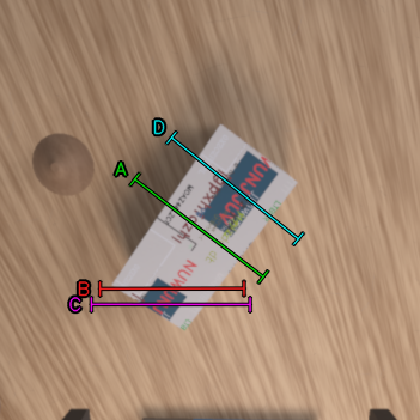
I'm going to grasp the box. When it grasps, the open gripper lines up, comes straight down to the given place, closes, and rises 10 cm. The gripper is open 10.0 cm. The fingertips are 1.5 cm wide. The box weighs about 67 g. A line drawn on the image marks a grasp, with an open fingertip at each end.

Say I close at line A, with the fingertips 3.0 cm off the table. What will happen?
It's held firmly, and lifts cleanly.
